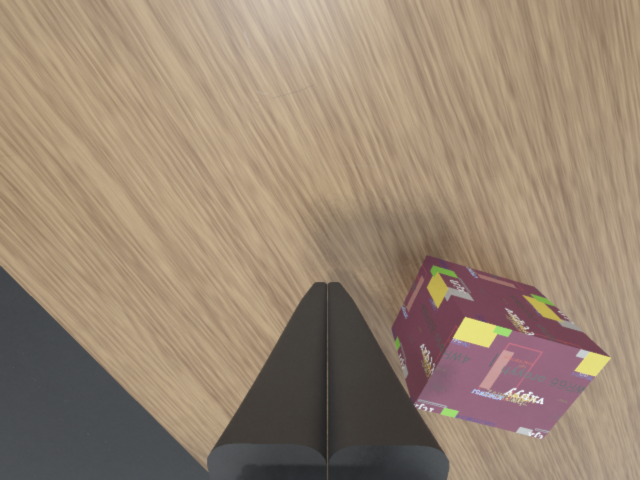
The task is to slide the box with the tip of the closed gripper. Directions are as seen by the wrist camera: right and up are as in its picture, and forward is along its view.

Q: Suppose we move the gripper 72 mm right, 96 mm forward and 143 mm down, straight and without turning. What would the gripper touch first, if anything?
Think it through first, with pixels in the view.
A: Path of the gripper's tip: (327, 296) to (418, 463)
Height above the table: 55 mm to 23 mm
Nothing is in the way.
Answer: Nothing

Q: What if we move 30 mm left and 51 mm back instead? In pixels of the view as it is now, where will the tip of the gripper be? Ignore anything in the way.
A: (238, 322)

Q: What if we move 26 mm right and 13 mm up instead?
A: (381, 268)

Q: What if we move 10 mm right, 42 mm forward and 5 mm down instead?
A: (342, 293)

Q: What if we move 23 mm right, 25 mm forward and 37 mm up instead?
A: (367, 222)
